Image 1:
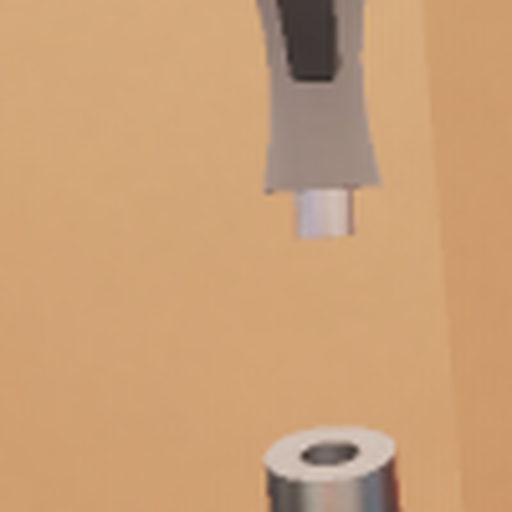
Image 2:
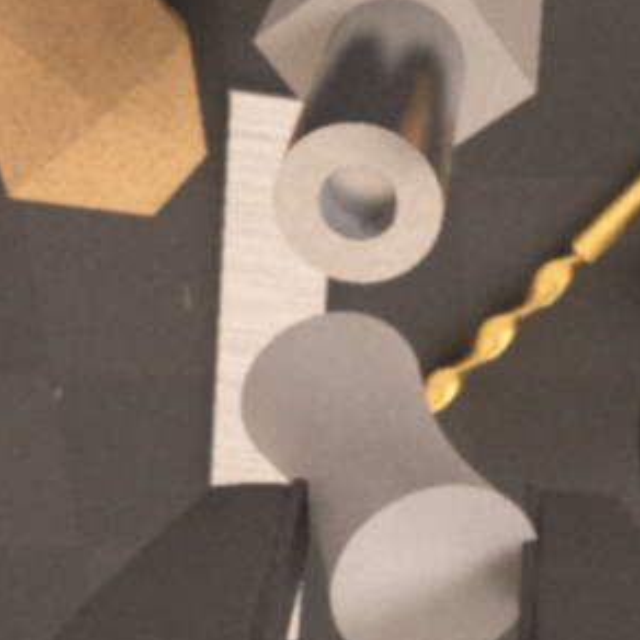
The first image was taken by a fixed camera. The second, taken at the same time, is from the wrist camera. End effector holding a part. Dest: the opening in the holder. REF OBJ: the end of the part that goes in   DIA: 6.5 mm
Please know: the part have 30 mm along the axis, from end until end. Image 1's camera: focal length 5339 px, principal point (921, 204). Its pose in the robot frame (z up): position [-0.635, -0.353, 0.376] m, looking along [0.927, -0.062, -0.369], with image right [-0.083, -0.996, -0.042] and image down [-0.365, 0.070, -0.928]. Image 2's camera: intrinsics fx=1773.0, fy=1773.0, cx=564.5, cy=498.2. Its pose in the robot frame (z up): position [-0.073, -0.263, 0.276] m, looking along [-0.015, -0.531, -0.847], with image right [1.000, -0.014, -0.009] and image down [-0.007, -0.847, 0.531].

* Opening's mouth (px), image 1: (329, 453)
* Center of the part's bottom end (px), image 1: (325, 237)
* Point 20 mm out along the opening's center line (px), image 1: (314, 286)
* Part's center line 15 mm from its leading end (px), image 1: (317, 99)
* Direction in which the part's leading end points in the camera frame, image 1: [0.06, 1.00, 0.00]
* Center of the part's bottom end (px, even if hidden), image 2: (313, 364)
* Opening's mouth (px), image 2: (357, 204)
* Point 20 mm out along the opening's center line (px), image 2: (328, 308)
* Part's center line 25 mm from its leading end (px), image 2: (414, 540)
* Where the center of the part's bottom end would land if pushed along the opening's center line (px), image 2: (352, 223)
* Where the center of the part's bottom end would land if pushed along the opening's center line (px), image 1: (344, 454)
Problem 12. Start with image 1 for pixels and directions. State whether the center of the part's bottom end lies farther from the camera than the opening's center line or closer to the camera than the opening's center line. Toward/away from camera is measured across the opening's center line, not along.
Closer
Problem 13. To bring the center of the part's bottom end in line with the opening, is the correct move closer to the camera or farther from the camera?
Farther
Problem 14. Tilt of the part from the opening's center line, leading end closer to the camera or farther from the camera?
Closer
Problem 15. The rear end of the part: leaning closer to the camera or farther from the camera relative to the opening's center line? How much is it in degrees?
Farther, 22 deg
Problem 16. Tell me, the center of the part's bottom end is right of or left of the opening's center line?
Right
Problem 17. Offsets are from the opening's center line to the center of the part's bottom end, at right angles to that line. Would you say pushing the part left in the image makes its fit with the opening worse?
No
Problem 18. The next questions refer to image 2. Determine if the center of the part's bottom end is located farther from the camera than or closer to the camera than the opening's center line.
Farther
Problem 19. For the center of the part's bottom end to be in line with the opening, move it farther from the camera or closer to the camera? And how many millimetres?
Closer, 1.8 mm
